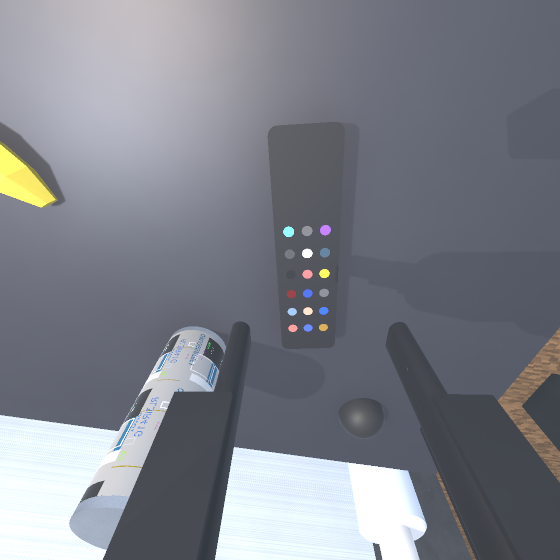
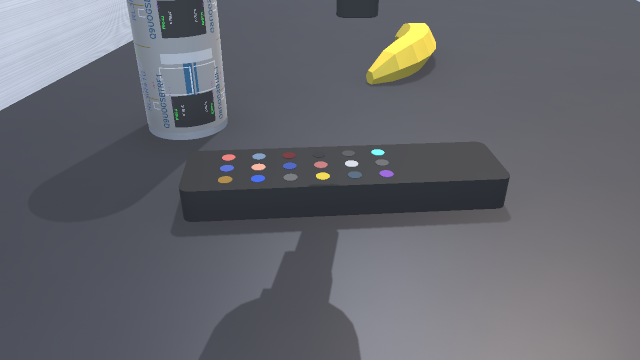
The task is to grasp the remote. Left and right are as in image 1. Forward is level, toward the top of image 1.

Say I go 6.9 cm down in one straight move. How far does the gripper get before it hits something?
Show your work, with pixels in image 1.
Path of the gripper's tip: (318, 335) to (308, 266)
Height above the table: 9.9 cm to 3.0 cm
Nothing is in the way.
Answer: All the way
